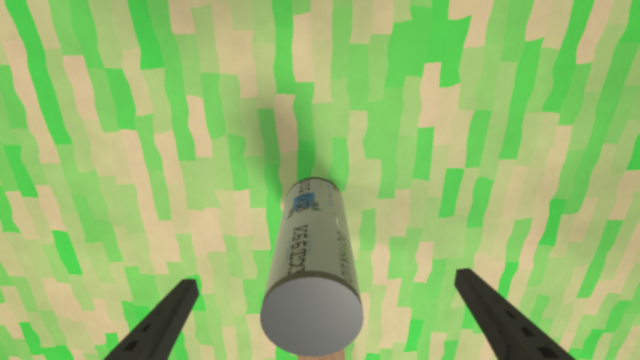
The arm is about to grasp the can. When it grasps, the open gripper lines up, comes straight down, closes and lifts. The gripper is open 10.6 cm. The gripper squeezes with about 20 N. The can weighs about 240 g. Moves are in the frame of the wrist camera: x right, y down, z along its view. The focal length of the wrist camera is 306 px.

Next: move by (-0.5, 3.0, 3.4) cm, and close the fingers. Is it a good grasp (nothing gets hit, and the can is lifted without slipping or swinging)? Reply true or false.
true

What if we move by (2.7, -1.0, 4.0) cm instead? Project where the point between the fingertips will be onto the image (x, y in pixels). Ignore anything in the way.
(374, 238)

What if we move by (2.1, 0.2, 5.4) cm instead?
(359, 255)
